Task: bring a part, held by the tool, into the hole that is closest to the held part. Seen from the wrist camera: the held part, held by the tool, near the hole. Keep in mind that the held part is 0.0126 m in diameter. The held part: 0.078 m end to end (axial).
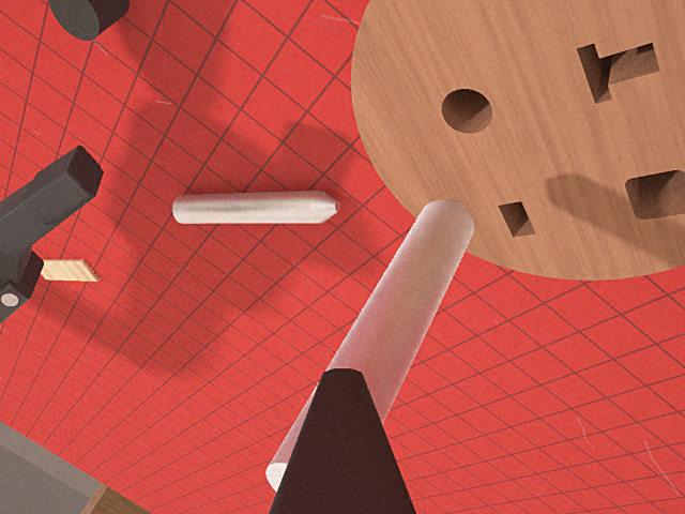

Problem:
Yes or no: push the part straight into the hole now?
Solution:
No. Tilt the part's tail end 5° right and 5° away from the camera, pivoting on its leading end. Move the part 6.3 mm left and 6.5 mm towards the camera. Then push it straight in.
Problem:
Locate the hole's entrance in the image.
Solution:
(466, 111)
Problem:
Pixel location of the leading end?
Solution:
(456, 205)
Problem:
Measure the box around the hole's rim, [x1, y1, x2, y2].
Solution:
[441, 88, 492, 133]
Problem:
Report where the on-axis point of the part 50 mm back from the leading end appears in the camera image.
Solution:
(374, 358)
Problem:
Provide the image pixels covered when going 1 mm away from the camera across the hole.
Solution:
3.4
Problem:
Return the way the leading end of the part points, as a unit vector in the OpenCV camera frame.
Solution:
[0.42, -0.60, 0.69]
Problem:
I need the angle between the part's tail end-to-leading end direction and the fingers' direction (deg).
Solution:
25°
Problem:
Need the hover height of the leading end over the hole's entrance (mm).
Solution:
26.8 mm
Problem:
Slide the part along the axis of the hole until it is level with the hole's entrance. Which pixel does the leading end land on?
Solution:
(481, 140)
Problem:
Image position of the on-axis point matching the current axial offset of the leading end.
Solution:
(438, 175)
